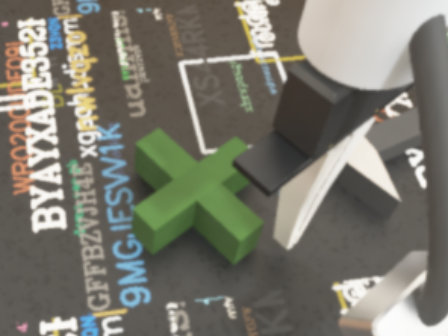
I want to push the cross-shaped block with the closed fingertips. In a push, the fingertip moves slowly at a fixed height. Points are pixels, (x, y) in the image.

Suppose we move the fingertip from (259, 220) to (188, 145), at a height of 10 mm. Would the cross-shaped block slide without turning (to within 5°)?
No.
